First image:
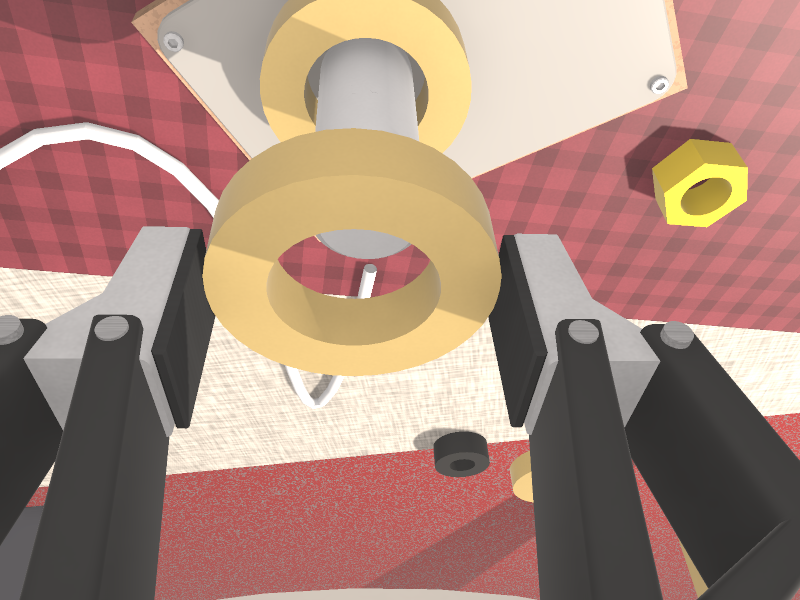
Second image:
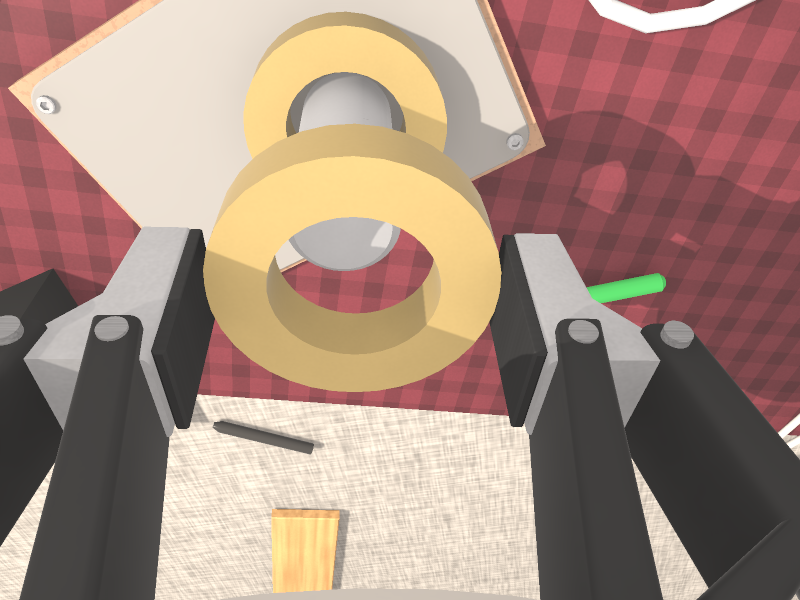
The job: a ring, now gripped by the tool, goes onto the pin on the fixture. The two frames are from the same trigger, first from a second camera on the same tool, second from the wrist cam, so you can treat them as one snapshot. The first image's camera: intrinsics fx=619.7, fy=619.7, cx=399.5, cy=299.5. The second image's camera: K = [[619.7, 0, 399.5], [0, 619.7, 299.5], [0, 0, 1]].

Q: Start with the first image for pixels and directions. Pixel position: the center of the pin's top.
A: x=367, y=223
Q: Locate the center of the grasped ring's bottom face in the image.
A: x=354, y=245
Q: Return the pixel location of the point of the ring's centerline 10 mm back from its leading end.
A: x=354, y=281
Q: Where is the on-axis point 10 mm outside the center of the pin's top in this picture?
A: x=368, y=257
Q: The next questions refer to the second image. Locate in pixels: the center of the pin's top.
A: x=342, y=228
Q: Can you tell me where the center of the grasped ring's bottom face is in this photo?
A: x=355, y=252
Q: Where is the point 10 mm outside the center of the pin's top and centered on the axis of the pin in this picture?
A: x=341, y=255
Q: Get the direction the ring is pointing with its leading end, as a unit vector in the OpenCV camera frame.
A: [-0.04, -0.63, 0.78]
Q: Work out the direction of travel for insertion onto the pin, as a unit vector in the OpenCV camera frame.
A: [-0.05, -0.63, 0.77]
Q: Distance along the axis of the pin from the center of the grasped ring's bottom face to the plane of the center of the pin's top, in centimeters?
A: 0.75 cm
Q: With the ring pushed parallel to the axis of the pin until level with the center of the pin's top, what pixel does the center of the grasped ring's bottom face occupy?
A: x=355, y=232
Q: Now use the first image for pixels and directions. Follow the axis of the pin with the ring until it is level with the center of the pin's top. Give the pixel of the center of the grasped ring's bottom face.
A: x=354, y=220
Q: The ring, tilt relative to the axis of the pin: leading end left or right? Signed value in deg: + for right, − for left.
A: -0.4
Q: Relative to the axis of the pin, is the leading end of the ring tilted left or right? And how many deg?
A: 0.4 deg left
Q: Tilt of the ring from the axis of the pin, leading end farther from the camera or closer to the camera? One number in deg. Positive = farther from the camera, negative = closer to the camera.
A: 0.0
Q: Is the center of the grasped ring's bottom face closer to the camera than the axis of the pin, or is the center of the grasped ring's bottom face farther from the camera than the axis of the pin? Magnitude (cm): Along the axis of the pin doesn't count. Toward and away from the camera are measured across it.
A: 0.08 cm closer
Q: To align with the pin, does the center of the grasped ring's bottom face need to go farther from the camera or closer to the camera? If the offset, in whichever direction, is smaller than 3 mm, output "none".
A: none
